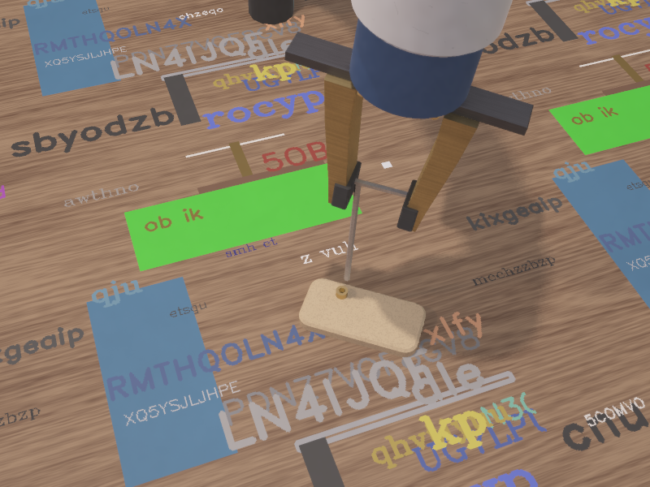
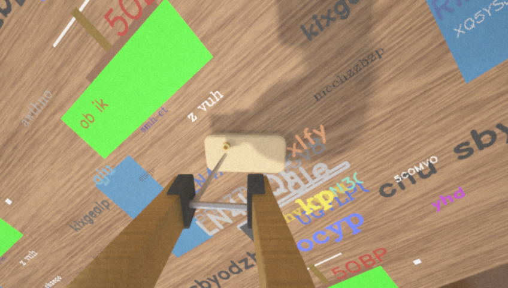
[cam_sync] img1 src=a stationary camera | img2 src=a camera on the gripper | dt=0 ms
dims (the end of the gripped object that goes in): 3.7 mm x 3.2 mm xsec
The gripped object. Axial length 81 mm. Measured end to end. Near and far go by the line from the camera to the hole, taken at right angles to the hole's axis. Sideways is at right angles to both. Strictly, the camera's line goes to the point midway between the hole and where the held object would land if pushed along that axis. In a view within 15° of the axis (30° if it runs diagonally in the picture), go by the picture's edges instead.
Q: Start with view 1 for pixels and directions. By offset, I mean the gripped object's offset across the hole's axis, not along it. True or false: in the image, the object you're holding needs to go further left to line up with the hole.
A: True
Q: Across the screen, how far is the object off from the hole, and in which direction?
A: 2.5 mm to the right
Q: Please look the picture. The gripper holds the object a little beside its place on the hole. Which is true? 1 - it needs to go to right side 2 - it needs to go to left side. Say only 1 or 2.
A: 2
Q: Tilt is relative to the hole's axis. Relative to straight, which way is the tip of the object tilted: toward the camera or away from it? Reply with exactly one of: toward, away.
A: toward
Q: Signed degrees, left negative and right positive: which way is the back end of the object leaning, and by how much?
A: +1.6°
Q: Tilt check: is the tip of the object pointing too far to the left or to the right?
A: left
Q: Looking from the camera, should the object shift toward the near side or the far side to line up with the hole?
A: Far side
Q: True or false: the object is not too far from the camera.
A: True
